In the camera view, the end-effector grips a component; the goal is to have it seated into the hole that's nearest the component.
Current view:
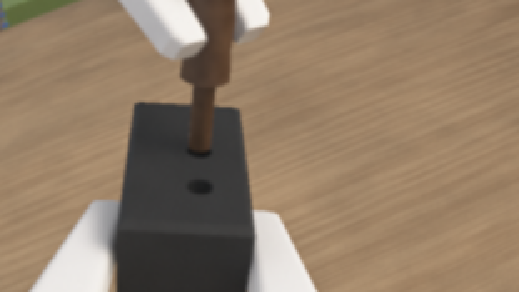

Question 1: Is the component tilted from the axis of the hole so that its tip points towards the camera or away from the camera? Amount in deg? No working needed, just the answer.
0 degrees
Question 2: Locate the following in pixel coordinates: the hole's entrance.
(199, 151)
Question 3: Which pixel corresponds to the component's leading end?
(199, 146)
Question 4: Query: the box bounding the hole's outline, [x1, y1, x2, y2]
[186, 144, 211, 157]
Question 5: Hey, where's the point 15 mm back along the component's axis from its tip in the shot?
(205, 68)
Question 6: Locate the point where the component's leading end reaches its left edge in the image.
(188, 145)
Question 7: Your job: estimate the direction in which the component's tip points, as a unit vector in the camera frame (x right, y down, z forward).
[-0.03, 0.81, 0.59]
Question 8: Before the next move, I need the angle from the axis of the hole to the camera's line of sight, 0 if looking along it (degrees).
60
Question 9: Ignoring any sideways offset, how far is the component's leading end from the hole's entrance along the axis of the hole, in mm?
1.1 mm
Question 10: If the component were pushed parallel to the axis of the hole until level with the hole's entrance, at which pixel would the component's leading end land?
(198, 151)
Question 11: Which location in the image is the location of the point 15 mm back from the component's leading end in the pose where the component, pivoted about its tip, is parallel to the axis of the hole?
(205, 68)
